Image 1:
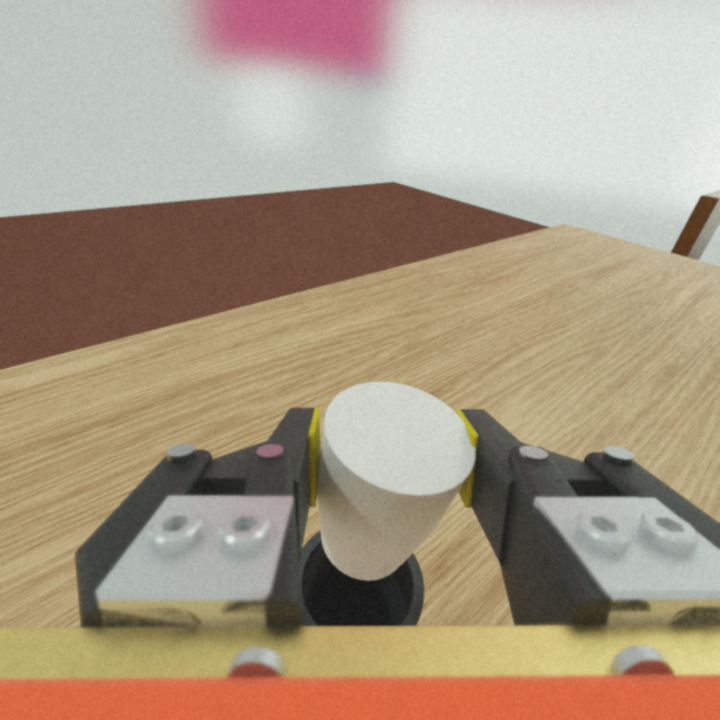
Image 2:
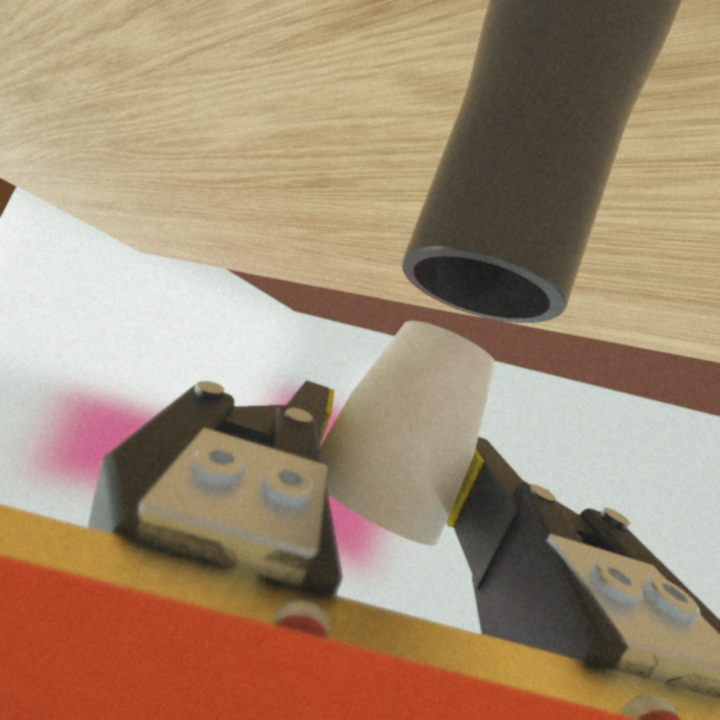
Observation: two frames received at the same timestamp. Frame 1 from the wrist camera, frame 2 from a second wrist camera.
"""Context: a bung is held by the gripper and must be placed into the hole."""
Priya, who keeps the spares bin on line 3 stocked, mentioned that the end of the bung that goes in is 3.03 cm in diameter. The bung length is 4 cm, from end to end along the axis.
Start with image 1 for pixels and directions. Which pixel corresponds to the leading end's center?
[364, 536]

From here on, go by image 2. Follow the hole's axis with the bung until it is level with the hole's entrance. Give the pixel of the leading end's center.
[466, 294]

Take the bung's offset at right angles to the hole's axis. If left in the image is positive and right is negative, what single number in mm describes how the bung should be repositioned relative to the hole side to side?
-2 mm

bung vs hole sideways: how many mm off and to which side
2 mm, left

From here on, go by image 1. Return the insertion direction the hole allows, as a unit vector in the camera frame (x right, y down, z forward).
[-0.07, 0.82, 0.56]

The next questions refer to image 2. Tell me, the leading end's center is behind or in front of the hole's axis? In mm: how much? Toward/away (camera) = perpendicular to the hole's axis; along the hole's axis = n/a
behind, 4 mm

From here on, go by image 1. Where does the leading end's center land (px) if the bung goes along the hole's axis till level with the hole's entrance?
[360, 562]

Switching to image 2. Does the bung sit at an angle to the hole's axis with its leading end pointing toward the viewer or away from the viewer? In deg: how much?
away, 2.1 degrees

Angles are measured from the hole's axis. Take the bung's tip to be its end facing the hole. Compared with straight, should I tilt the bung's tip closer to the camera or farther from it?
Closer to the camera.

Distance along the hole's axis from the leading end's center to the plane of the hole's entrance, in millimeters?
13 mm

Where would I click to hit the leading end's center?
[448, 345]

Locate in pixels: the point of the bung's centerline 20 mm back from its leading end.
[410, 422]

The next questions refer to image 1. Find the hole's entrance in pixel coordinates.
[357, 579]

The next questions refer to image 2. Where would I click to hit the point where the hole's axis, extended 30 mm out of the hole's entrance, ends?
[433, 416]

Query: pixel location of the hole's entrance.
[477, 290]

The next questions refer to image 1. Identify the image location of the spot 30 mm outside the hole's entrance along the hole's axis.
[366, 513]

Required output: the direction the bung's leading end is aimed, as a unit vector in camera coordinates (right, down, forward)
[-0.19, 0.81, 0.56]

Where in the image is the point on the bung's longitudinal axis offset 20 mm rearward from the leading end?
[380, 489]

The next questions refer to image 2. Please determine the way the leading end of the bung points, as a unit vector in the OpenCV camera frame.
[0.46, -0.88, 0.12]

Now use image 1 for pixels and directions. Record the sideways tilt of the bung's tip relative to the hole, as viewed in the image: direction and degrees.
Left, 6.4°
